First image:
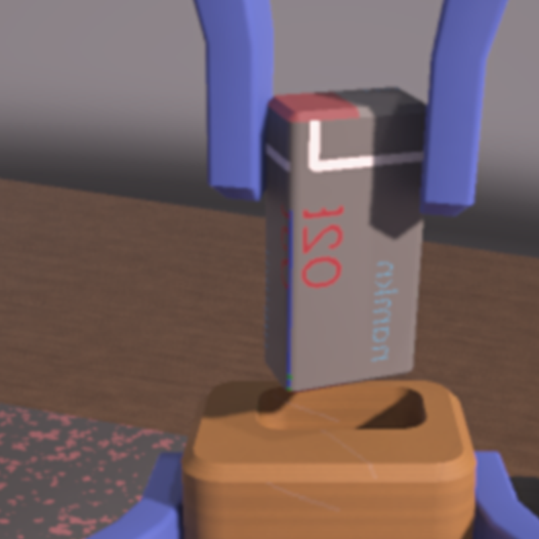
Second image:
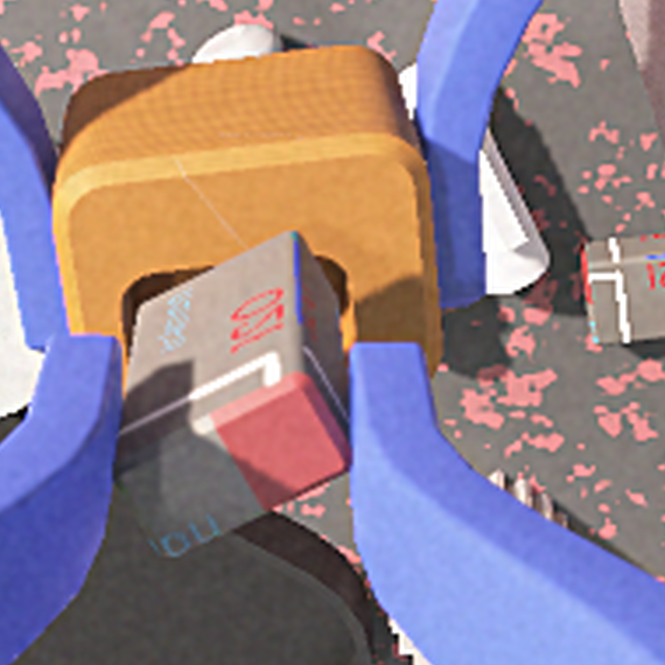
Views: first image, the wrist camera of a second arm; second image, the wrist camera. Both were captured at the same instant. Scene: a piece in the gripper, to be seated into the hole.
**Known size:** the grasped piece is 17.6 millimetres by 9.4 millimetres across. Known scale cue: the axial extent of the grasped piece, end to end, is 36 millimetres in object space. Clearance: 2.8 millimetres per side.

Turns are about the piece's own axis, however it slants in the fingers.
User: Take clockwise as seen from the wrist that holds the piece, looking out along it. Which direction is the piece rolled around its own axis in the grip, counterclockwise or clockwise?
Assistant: counterclockwise
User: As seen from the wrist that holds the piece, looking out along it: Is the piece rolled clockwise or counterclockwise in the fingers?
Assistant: counterclockwise
